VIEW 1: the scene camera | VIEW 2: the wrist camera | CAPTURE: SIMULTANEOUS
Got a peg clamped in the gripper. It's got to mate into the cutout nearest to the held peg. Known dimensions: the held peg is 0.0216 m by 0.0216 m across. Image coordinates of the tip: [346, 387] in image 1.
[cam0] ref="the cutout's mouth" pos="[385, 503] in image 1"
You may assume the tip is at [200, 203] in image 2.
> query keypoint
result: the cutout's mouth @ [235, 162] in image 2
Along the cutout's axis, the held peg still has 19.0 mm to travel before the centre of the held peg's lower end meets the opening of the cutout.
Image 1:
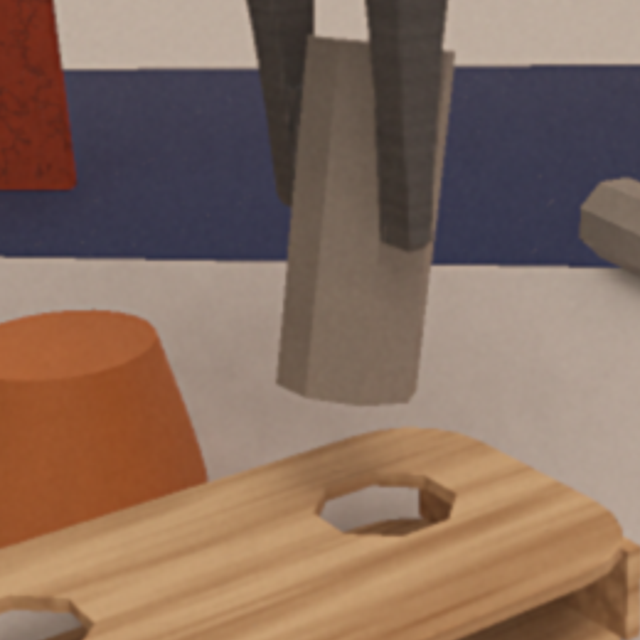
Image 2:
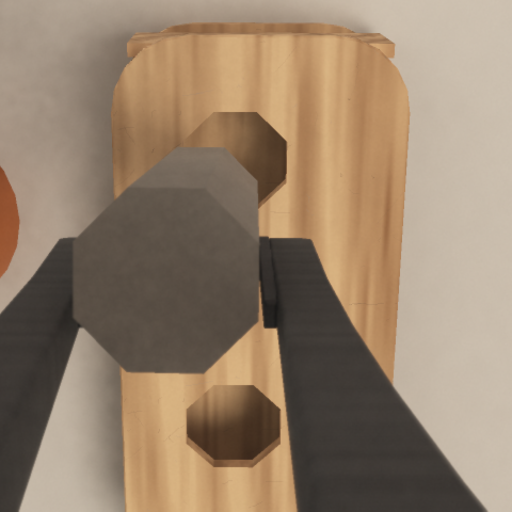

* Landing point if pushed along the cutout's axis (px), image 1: [353, 492]
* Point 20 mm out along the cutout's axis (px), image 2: [236, 195]
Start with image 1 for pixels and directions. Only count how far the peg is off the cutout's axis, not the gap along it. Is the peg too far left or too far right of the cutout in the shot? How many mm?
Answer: Left, 5.3 mm
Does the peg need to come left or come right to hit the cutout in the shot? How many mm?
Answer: Right, 5.3 mm
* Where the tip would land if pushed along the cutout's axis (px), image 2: [203, 171]
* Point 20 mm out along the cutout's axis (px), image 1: [380, 391]
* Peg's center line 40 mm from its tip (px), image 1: [372, 139]
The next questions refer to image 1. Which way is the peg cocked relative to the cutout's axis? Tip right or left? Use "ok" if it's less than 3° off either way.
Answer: Left
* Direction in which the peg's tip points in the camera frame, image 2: [0.04, -0.02, 1.00]
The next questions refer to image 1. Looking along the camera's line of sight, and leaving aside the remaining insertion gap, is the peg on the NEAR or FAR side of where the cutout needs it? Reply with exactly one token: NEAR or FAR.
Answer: FAR
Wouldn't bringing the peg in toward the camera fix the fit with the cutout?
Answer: Yes
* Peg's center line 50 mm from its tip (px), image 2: [170, 270]
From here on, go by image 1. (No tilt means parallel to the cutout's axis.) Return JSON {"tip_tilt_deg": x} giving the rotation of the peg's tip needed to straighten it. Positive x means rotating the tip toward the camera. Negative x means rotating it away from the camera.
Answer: {"tip_tilt_deg": -8}
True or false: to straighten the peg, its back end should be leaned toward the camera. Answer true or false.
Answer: true
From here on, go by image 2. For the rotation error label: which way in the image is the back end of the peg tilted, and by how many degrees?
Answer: Left, 3°
